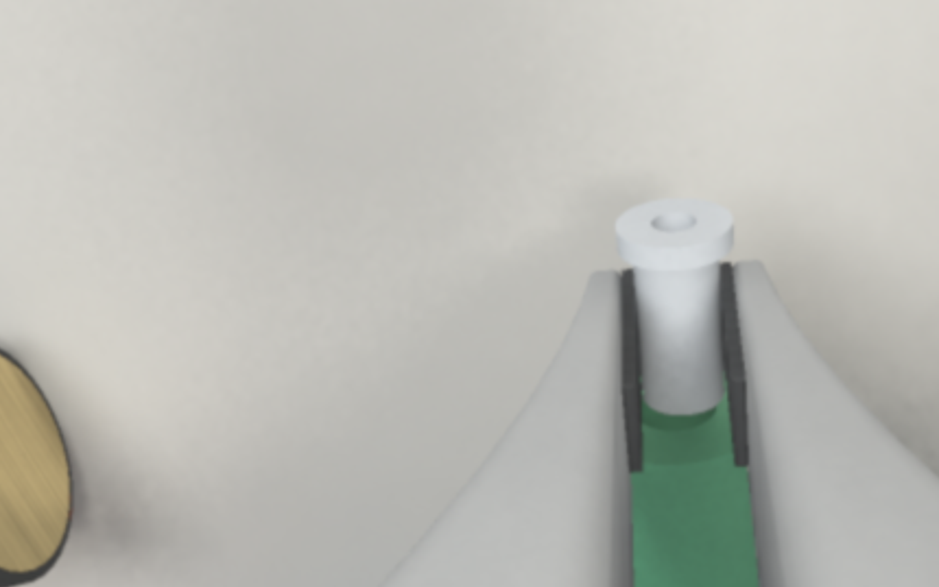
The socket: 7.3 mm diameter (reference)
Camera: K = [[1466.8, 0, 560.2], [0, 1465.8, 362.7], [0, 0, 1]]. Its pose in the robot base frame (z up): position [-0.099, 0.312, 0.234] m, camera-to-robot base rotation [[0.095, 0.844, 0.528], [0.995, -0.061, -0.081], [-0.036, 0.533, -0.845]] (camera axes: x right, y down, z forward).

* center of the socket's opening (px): (674, 406)
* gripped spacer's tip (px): (683, 393)
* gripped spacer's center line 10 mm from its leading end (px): (677, 289)
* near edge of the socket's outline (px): (676, 430)
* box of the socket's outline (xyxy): [633, 384, 716, 430]
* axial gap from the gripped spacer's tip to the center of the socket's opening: 1.9 mm
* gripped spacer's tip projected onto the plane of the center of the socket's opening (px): (684, 411)
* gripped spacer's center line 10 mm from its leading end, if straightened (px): (677, 291)
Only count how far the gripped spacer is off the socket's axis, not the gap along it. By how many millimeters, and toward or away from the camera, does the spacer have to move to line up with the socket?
0.8 mm away from the camera.
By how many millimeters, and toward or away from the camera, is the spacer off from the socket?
0.8 mm toward the camera.
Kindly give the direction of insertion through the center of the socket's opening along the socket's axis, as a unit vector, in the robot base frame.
[1.00, 0.00, 0.00]
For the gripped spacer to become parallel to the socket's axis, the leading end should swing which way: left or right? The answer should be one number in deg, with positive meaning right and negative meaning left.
0
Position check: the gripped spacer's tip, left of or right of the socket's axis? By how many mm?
0.8 mm right
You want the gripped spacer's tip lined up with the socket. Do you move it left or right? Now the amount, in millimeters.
0.8 mm left
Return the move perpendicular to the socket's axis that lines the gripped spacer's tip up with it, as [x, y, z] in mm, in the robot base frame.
[0.0, -0.8, -0.8]
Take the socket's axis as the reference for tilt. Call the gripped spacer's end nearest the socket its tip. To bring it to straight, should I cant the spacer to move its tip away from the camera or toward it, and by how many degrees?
Tip away from the camera, 2°
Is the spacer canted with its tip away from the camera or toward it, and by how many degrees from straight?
Tip toward the camera, 2°
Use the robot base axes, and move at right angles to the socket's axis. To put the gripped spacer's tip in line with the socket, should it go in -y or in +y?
-y
